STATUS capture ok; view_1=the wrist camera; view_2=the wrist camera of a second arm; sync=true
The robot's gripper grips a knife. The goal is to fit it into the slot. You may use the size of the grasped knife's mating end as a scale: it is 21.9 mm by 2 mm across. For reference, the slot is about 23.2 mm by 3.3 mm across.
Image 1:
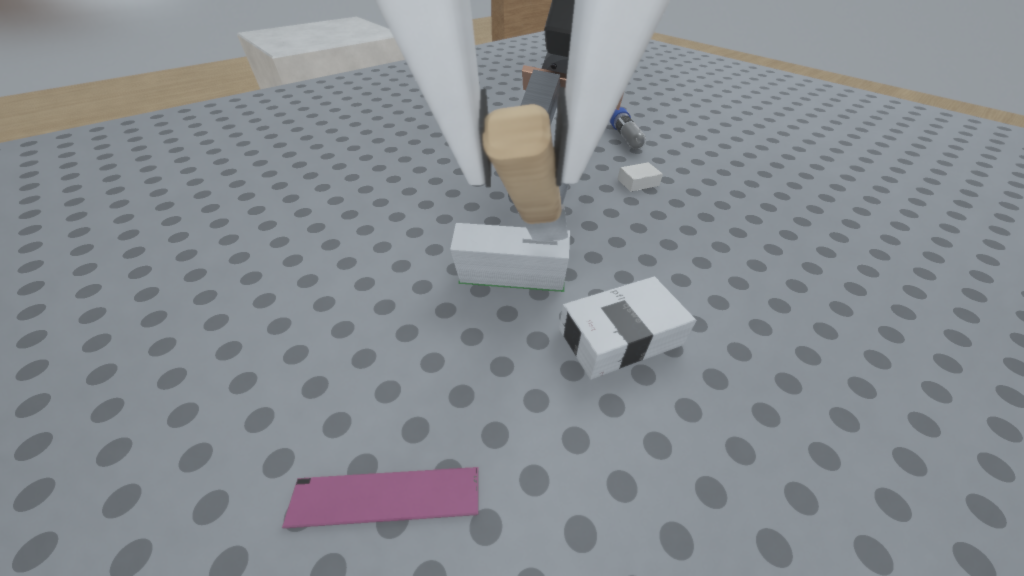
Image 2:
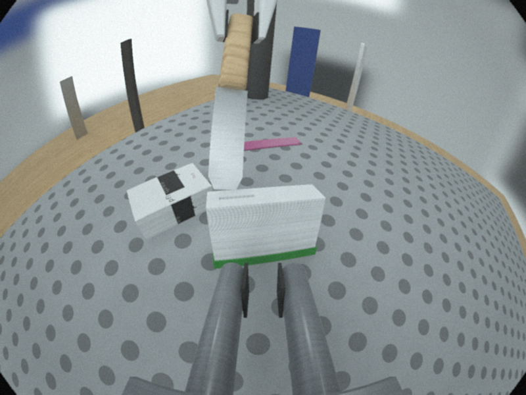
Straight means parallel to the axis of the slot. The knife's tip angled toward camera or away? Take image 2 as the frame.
toward
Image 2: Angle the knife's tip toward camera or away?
away
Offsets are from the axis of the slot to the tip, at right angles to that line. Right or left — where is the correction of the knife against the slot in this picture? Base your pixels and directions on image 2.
Right
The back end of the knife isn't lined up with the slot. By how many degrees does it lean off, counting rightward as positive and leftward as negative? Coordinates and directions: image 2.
+5°
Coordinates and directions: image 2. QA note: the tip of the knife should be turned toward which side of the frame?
Right
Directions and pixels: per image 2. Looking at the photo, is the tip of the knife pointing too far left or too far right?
It's pointing too far left.
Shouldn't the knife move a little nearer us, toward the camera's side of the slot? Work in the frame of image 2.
Yes
